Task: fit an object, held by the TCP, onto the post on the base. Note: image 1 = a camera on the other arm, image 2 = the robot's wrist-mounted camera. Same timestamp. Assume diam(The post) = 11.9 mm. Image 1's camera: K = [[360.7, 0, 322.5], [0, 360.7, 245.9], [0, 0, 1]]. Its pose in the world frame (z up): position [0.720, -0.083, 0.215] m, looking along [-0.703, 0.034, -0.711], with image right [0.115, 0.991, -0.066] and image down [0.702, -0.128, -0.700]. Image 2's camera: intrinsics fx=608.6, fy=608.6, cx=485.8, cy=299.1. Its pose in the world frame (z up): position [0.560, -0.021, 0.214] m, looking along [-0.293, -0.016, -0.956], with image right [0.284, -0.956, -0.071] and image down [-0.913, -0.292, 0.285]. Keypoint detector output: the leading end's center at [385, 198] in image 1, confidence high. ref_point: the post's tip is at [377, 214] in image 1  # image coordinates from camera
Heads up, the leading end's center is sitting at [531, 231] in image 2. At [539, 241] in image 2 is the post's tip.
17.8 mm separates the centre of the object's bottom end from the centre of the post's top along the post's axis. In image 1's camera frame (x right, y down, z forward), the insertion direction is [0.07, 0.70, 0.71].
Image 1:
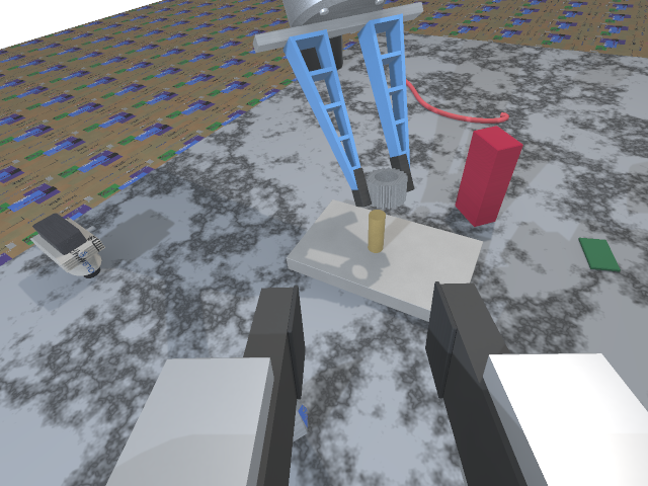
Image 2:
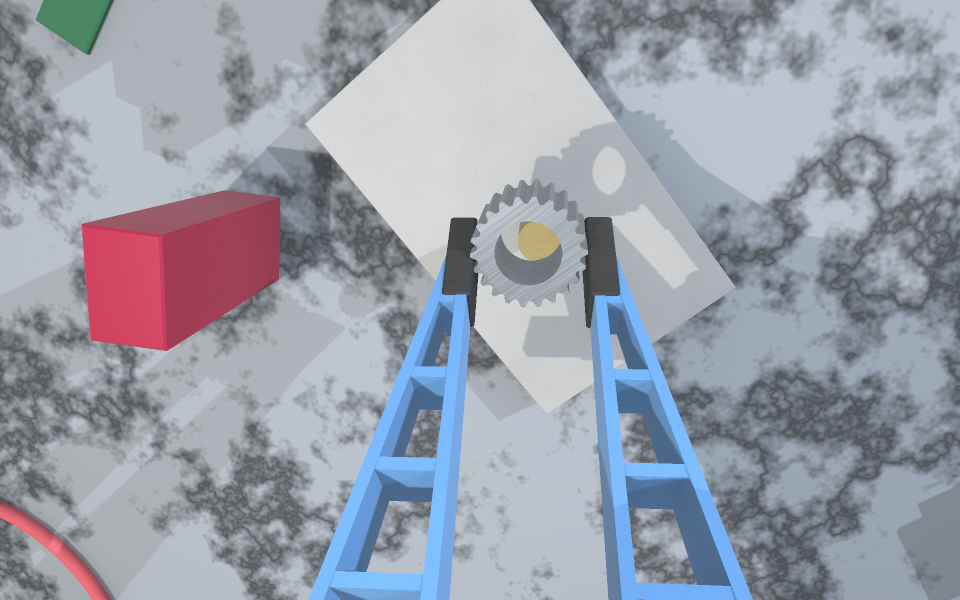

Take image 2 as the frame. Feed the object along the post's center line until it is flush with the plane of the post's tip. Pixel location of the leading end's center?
[531, 220]

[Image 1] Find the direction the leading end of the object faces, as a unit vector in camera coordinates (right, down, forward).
[0.08, 0.79, 0.60]

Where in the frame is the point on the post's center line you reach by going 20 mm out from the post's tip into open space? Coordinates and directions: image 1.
[378, 192]

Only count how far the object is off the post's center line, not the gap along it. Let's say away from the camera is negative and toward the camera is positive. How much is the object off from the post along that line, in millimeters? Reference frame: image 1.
+3.8 mm

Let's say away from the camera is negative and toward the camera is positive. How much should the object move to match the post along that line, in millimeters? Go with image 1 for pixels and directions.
-3.8 mm

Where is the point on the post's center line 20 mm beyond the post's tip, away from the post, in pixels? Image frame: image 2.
[540, 257]

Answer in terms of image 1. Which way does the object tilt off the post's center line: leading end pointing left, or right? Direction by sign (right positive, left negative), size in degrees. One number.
+2

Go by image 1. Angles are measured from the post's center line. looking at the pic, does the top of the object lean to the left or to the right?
left

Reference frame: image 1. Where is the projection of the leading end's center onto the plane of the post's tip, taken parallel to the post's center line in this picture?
[384, 218]

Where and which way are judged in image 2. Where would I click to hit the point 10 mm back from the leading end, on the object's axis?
[529, 245]

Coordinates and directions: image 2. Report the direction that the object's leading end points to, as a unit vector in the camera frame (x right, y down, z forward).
[0.12, -0.41, 0.90]

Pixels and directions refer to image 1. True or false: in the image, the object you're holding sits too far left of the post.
False

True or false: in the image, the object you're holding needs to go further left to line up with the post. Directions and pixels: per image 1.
True

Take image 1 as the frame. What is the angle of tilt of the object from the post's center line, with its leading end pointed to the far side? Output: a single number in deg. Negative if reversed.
-8

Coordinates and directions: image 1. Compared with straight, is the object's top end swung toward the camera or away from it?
The top end is swung away from the camera.

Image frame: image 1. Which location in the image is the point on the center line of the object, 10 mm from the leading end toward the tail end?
[386, 185]

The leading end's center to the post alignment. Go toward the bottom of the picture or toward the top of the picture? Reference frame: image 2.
down

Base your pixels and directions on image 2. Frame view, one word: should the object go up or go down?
down
